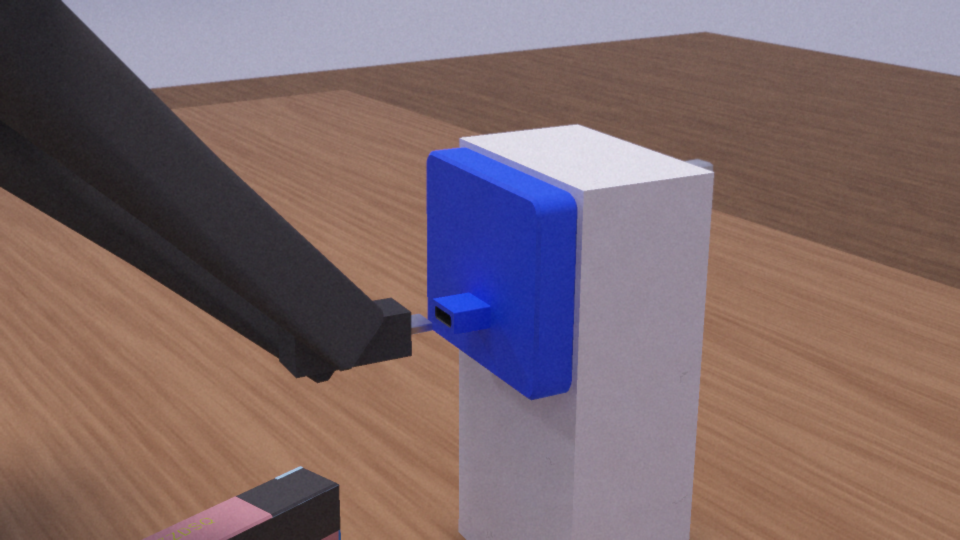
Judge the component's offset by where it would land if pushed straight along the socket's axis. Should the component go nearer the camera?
No
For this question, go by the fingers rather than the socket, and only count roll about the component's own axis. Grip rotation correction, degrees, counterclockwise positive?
+30.4°
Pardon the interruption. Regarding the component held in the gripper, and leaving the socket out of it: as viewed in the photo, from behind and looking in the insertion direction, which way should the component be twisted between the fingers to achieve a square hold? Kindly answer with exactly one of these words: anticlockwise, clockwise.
anticlockwise
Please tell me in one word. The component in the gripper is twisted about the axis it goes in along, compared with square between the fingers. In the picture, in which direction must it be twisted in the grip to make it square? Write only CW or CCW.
CCW
